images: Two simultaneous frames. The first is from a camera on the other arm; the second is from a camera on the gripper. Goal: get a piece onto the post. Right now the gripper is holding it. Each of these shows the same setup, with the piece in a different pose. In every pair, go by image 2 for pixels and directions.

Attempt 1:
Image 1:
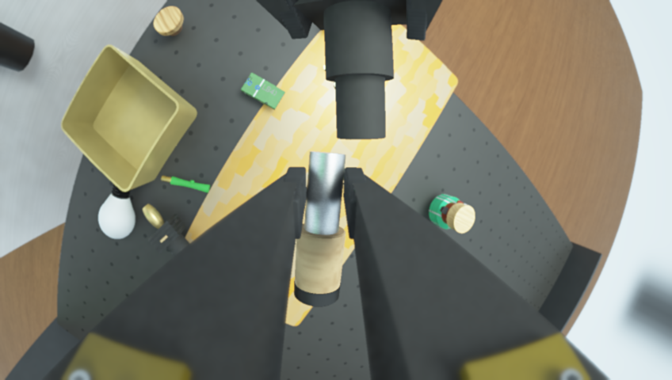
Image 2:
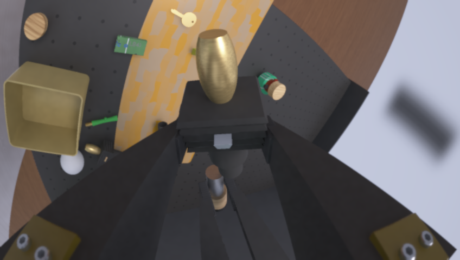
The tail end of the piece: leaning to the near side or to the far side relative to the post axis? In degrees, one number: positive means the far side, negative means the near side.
-7.4
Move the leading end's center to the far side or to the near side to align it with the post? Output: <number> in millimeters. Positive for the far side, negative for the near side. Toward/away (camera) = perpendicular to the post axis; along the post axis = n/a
+1
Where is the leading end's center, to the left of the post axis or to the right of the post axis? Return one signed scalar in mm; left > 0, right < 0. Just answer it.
-14
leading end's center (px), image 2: [230, 167]
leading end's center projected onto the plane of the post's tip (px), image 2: [230, 172]
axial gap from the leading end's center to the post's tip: 8 mm

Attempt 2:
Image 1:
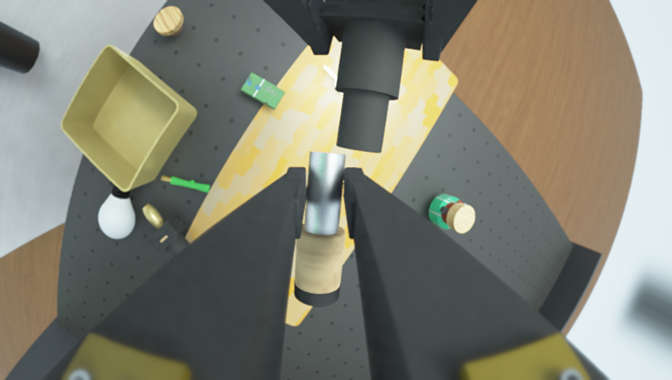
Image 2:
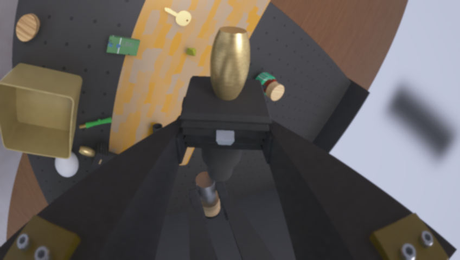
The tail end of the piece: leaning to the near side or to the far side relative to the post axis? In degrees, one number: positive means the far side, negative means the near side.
-4.1
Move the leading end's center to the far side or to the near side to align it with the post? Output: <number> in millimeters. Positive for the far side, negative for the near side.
-5
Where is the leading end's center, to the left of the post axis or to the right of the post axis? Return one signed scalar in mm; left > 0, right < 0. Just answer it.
-13
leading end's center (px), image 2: [219, 170]
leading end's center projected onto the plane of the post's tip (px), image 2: [219, 172]
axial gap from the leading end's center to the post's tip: 3 mm
